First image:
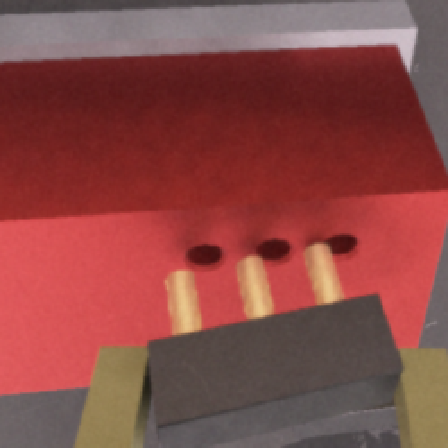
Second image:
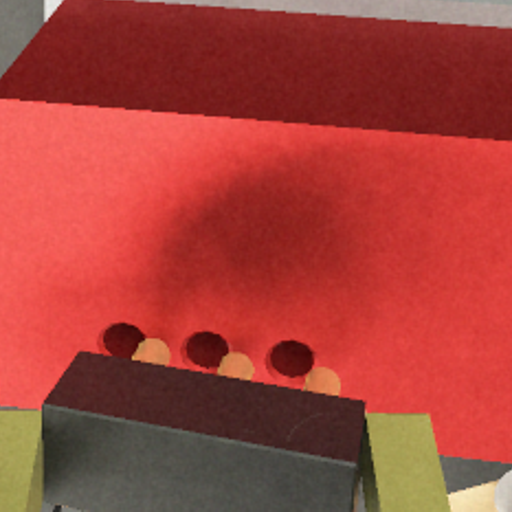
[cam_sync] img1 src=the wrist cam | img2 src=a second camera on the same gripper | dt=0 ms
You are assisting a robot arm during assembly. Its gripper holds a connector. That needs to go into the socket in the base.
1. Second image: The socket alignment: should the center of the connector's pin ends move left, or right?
Left
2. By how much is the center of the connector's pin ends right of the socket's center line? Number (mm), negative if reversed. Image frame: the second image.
4.5
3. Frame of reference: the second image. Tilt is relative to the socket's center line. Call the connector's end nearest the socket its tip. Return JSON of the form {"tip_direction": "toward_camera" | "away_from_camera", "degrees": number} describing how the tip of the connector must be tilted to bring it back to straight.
{"tip_direction": "toward_camera", "degrees": 7.6}
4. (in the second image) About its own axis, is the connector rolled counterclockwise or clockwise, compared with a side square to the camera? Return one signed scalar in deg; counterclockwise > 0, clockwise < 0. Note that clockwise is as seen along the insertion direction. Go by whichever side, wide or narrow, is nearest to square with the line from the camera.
16.5
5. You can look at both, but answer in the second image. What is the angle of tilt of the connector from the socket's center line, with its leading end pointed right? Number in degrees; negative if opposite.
7.8
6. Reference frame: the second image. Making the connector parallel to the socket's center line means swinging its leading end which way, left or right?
Left
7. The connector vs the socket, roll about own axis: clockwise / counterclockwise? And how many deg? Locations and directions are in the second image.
Counterclockwise, 0.7°
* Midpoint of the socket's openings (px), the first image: [273, 252]
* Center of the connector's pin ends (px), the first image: [249, 264]
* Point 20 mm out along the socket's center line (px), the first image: [287, 359]
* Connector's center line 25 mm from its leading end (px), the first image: [282, 414]
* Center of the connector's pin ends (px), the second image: [237, 368]
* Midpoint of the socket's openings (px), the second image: [206, 353]
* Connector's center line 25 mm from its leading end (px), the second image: [190, 484]
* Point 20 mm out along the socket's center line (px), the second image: [186, 462]
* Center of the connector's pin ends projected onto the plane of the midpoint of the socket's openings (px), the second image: [238, 358]
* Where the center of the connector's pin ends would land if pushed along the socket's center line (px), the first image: [248, 254]
